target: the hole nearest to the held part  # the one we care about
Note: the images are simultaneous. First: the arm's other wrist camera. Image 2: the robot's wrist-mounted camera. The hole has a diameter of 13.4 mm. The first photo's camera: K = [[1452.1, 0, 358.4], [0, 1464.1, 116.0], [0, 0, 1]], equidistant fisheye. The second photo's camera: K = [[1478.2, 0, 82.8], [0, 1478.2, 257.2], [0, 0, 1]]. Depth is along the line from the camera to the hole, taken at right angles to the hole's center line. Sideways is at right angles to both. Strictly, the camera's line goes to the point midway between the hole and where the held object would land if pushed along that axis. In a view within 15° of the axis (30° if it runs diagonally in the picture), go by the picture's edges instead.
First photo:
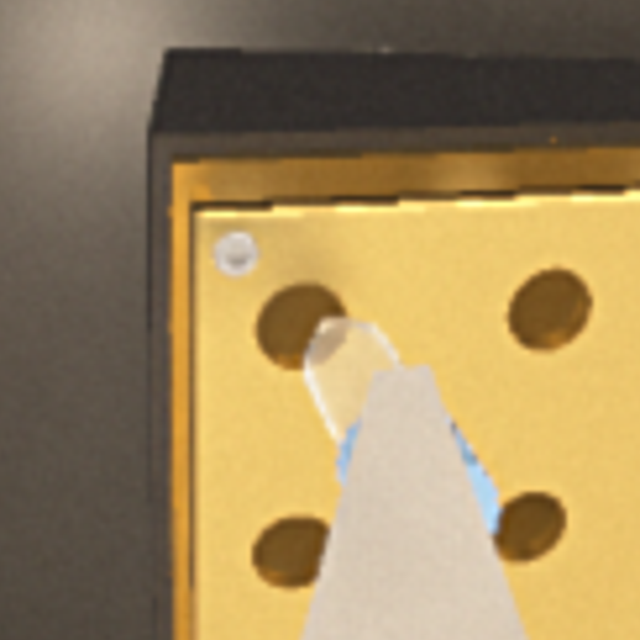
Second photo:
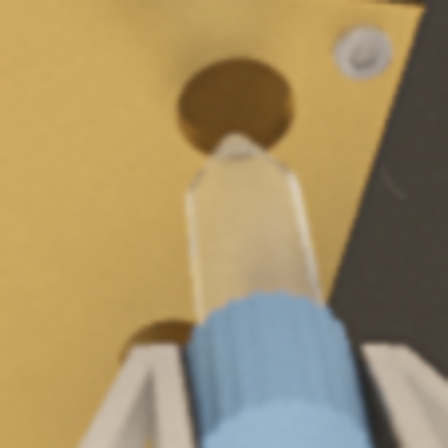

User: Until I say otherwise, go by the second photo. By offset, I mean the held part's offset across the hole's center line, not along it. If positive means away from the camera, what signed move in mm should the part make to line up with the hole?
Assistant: -3.3 mm
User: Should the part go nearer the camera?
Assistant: Yes
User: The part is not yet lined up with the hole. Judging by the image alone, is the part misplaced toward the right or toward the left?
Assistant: Toward the left
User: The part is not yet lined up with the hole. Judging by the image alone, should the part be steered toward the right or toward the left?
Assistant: Toward the right
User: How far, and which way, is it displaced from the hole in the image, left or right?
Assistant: 0.8 mm left
